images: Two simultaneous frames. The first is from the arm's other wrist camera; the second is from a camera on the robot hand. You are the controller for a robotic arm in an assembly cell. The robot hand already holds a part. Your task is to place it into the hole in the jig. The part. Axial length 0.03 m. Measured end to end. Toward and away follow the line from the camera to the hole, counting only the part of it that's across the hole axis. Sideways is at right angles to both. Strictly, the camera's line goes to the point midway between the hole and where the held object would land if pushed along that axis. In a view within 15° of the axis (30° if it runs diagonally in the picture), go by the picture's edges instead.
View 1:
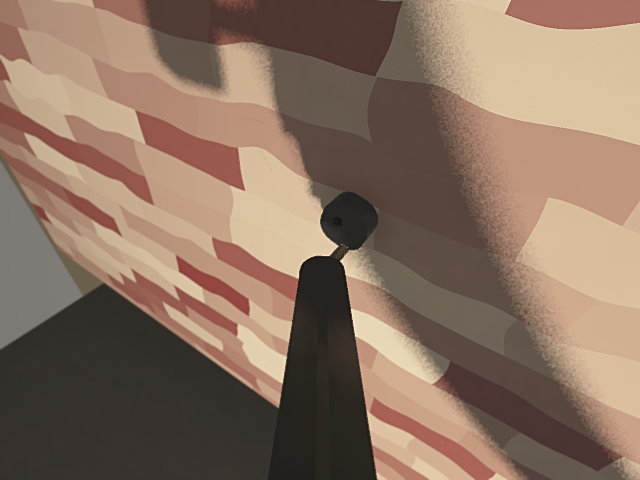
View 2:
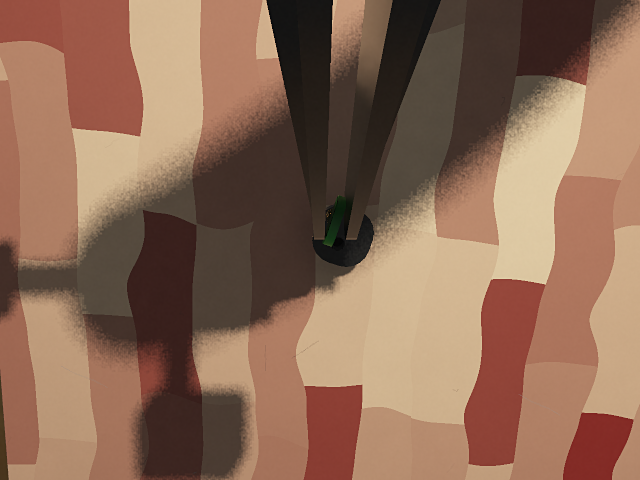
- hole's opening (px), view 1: (337, 221)
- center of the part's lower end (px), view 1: (343, 248)
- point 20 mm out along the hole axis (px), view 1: (318, 239)
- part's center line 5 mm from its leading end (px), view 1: (338, 254)
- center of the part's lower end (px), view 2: (332, 215)
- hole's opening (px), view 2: (337, 244)
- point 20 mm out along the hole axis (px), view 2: (339, 251)
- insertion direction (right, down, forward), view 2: [0.00, -0.16, 0.99]
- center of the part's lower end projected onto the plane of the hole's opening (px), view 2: (331, 211)
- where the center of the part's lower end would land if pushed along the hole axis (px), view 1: (363, 226)
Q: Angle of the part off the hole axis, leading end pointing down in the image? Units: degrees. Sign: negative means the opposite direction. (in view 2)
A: 0
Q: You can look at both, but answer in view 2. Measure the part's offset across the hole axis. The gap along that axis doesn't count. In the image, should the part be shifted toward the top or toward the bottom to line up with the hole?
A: Toward the bottom
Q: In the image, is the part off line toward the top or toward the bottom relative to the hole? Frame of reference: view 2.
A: Toward the top
